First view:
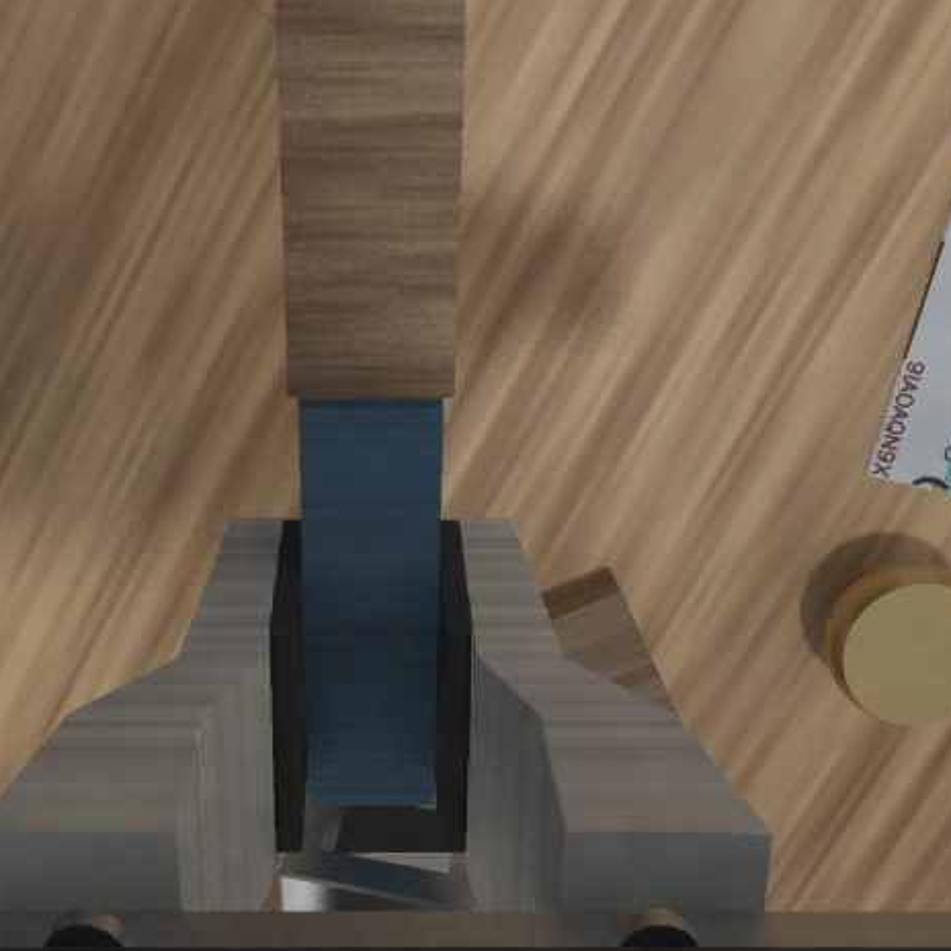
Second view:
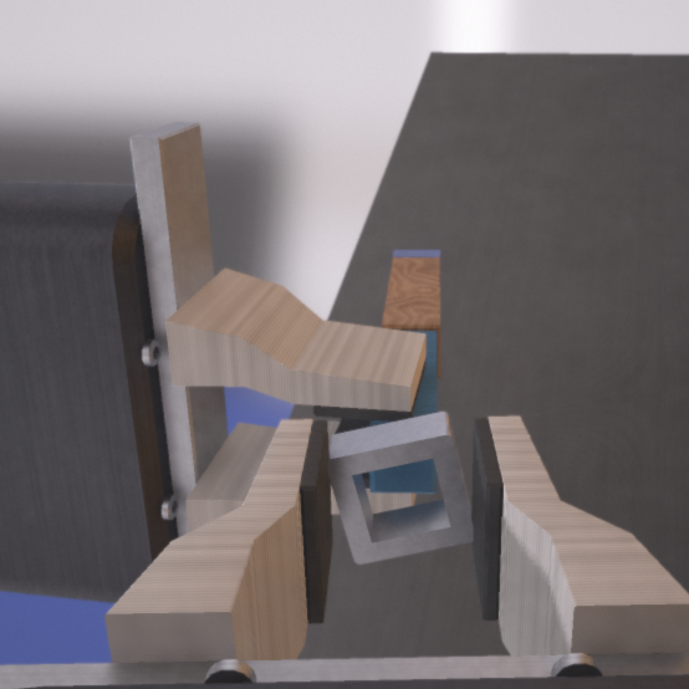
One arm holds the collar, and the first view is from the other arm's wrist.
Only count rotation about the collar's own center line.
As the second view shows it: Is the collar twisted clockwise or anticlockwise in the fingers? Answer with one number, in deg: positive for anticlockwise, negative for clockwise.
12

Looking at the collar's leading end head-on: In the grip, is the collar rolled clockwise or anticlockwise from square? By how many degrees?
12 degrees clockwise

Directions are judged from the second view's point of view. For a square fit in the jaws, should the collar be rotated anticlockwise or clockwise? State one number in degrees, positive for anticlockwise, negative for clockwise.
-12

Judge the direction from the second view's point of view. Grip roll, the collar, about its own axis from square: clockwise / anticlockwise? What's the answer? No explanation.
Anticlockwise
